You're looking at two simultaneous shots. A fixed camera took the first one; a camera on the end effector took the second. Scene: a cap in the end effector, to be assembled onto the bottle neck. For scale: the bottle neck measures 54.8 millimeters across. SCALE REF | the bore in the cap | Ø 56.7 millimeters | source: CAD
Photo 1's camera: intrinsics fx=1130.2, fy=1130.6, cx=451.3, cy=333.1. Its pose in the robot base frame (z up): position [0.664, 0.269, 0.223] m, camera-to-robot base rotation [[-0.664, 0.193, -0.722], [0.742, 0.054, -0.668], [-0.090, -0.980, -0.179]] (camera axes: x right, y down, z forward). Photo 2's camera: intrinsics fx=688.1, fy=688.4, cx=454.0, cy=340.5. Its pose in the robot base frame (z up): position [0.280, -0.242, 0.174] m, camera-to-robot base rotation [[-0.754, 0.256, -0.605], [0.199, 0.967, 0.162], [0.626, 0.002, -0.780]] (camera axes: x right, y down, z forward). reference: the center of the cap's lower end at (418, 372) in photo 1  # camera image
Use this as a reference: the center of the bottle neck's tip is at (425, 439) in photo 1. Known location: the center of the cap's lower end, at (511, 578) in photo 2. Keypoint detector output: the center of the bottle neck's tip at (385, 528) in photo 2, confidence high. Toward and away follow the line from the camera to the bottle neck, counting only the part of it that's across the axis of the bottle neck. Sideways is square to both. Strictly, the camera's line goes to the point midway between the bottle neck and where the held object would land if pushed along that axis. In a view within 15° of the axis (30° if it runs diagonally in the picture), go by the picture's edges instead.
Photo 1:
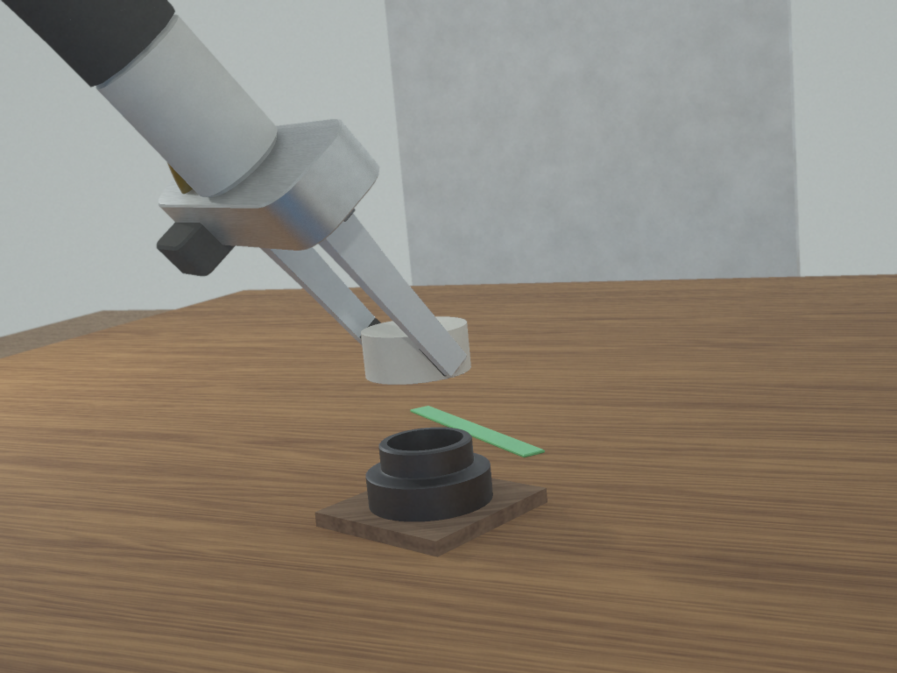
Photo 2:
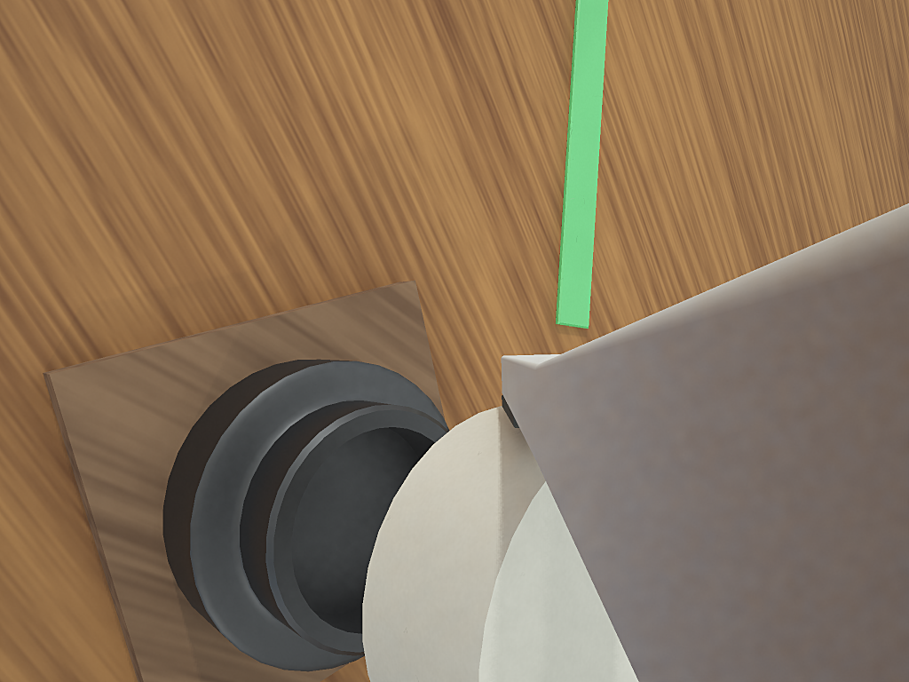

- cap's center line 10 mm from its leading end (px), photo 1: (416, 355)
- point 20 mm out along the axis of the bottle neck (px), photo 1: (421, 406)
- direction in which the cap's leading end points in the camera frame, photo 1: [0.09, 0.98, 0.18]
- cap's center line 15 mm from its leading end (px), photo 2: (576, 603)
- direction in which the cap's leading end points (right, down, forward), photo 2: [-0.62, 0.00, 0.78]
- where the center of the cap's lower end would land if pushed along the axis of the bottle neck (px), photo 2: (385, 528)
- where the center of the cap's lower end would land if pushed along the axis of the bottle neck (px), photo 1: (425, 439)

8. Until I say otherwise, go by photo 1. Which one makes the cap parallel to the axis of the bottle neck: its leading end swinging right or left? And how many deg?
0°

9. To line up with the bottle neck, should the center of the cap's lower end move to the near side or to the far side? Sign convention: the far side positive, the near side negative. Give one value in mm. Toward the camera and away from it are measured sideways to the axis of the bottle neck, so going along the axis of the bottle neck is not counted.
0.0

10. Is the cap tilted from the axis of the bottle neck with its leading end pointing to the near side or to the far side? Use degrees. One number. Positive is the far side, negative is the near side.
0

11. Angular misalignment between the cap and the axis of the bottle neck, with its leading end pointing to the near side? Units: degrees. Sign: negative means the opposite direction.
0

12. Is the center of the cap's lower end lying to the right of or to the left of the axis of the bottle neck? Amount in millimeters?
0.0 mm

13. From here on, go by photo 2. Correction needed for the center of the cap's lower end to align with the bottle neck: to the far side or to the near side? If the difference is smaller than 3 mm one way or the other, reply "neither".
neither

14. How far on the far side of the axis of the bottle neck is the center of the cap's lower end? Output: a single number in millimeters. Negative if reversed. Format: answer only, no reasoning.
0.0
